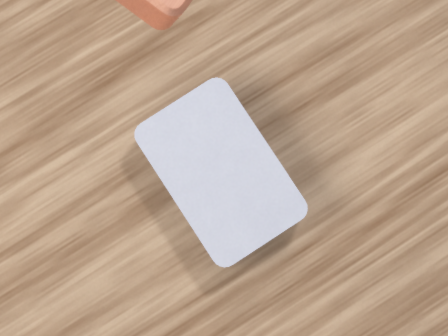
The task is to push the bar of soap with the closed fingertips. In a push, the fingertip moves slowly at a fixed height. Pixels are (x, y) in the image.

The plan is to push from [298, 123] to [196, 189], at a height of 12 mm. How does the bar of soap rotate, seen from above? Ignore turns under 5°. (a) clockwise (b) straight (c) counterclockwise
b
